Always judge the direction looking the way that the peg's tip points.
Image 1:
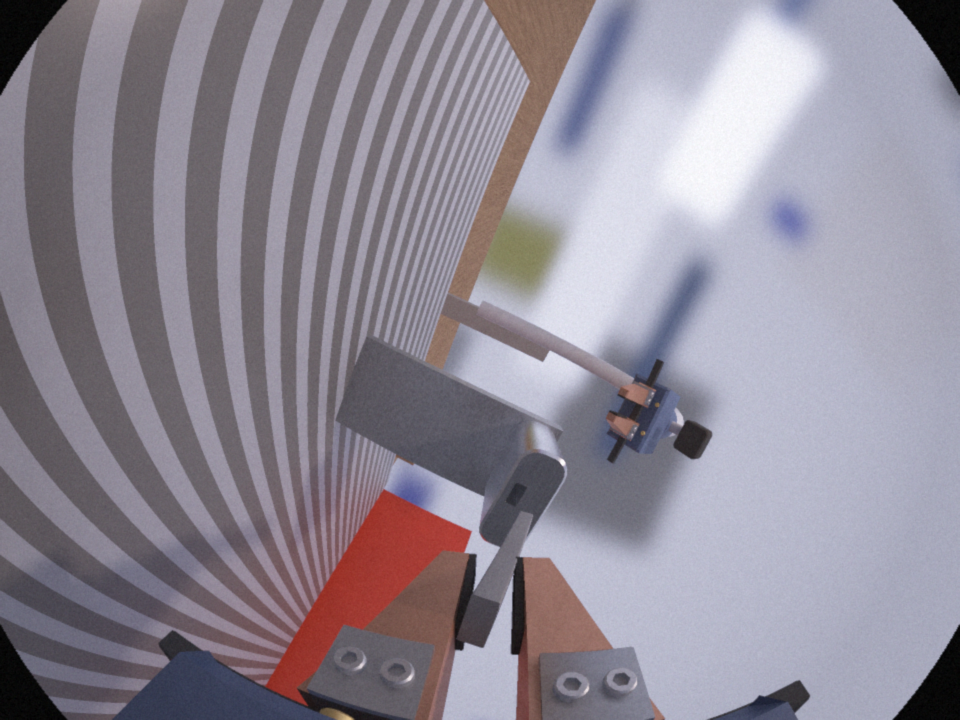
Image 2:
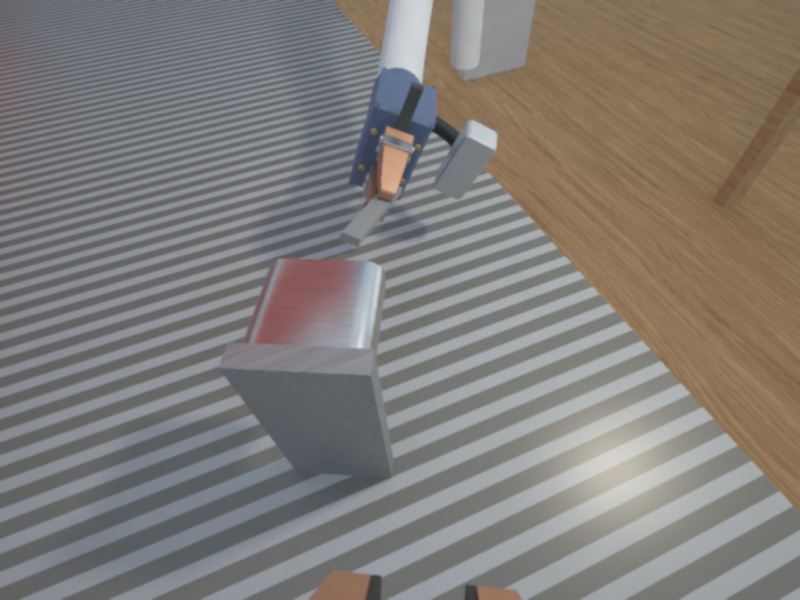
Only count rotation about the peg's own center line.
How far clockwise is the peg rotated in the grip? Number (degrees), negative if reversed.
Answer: 11
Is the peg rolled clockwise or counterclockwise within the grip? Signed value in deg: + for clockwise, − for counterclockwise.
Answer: 11
